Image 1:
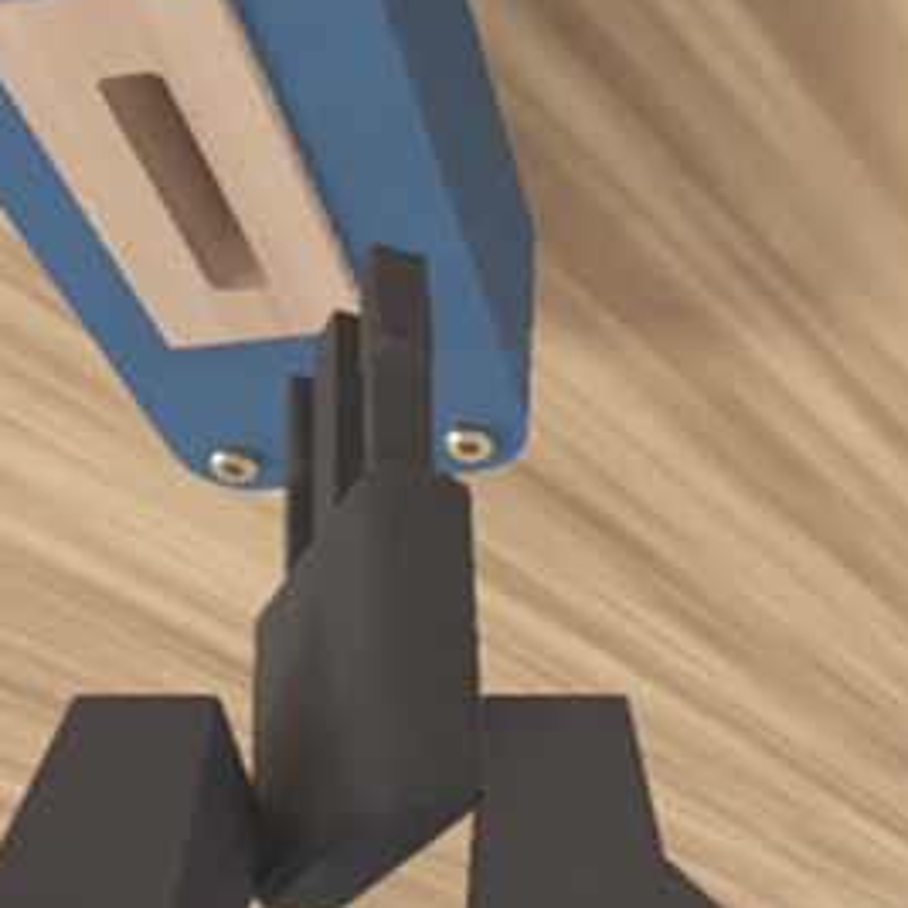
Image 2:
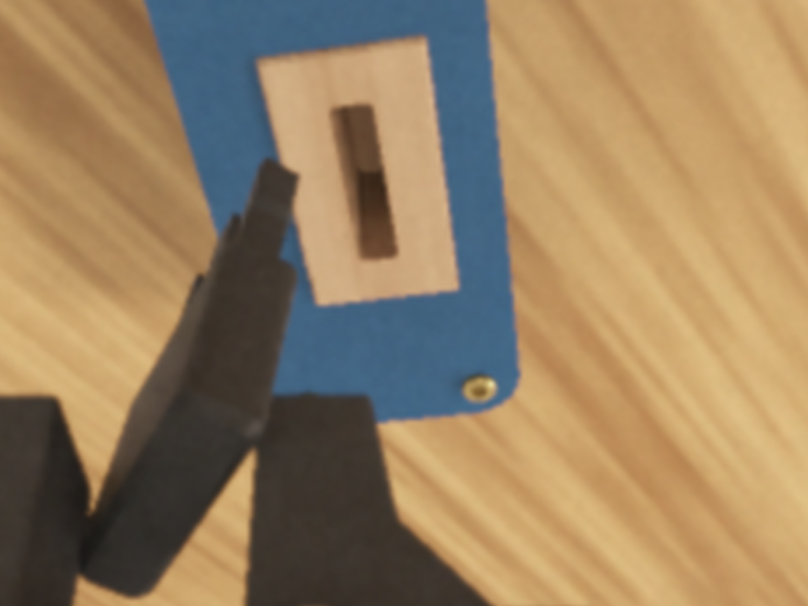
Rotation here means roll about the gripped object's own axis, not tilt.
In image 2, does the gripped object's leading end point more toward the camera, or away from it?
Away
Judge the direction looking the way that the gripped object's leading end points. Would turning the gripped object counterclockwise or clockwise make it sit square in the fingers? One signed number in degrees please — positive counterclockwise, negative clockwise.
29
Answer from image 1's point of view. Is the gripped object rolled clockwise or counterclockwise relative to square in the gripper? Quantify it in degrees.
29 degrees clockwise
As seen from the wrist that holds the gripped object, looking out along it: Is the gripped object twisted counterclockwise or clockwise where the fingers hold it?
Clockwise
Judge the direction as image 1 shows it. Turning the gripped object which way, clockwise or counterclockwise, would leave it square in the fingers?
Counterclockwise
